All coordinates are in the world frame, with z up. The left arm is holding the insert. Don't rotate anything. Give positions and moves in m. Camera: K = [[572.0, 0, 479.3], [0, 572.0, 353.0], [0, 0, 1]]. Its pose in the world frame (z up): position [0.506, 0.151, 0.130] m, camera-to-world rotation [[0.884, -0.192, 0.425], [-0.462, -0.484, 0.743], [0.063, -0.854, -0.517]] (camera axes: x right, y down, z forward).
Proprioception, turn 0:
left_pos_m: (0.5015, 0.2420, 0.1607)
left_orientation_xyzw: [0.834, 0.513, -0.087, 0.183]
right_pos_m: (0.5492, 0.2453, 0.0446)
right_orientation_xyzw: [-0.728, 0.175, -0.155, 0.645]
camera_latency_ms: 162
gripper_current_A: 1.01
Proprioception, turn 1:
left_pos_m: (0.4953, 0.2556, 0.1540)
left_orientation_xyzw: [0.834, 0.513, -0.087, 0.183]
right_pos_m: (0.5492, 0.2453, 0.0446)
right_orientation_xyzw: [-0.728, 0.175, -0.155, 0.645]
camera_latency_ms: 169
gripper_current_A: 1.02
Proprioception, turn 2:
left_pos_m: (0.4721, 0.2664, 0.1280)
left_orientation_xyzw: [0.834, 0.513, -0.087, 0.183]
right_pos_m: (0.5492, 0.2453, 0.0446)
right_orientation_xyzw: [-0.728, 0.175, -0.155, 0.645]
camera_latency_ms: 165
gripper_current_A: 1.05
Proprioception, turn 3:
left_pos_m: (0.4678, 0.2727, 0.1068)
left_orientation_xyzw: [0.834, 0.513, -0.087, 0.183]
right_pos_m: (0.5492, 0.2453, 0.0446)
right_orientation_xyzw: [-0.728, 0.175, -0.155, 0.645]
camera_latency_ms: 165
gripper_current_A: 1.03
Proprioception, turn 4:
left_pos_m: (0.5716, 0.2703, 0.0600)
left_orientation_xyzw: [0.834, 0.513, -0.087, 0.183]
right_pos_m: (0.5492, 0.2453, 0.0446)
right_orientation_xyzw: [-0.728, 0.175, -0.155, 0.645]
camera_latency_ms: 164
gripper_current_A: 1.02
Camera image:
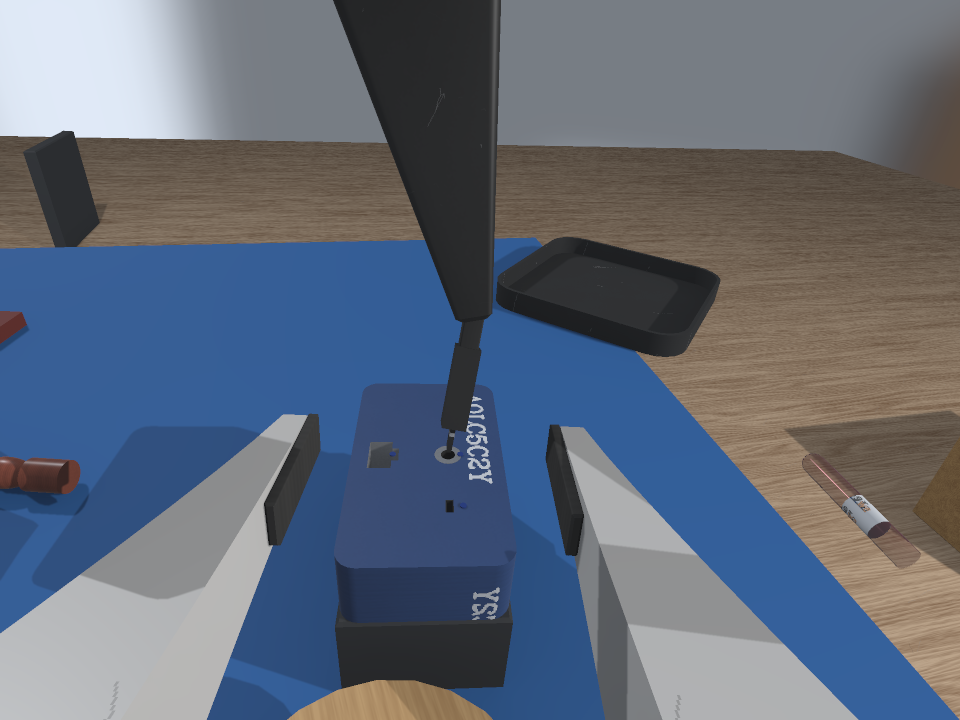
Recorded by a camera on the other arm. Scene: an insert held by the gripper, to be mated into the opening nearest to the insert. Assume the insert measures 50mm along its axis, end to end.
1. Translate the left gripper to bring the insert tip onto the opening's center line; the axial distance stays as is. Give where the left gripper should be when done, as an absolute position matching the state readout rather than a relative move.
(0.5723, 0.2693, 0.0600)
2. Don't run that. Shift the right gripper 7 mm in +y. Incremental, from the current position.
(0.0000, 0.0070, 0.0000)
